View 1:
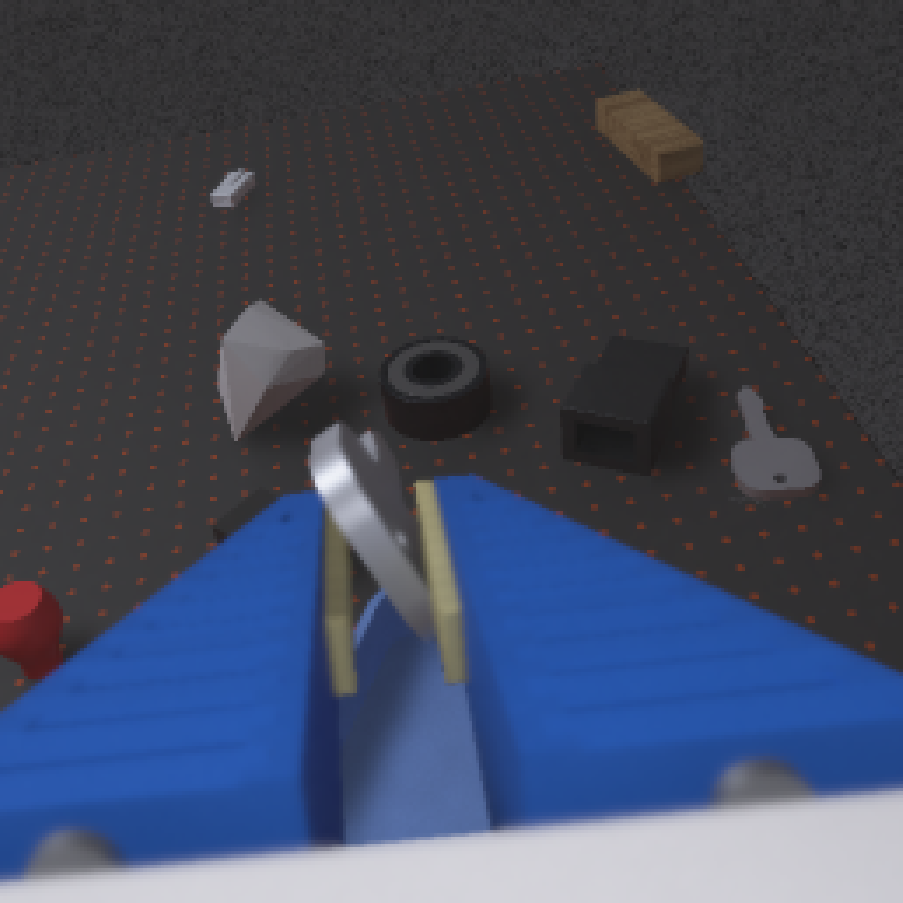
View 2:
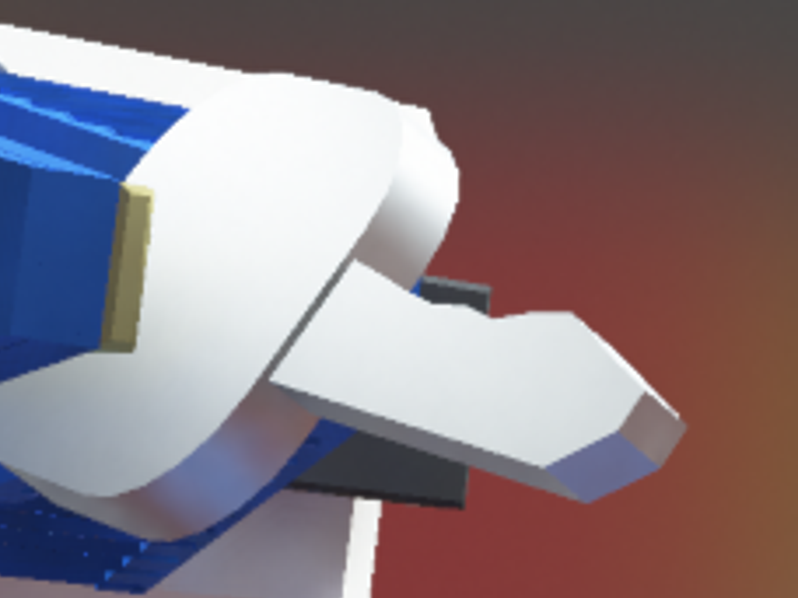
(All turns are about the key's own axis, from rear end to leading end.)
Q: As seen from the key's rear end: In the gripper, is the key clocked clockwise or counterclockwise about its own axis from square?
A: counterclockwise

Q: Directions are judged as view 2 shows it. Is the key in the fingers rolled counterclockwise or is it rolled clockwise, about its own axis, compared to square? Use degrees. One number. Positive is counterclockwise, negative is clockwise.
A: -27
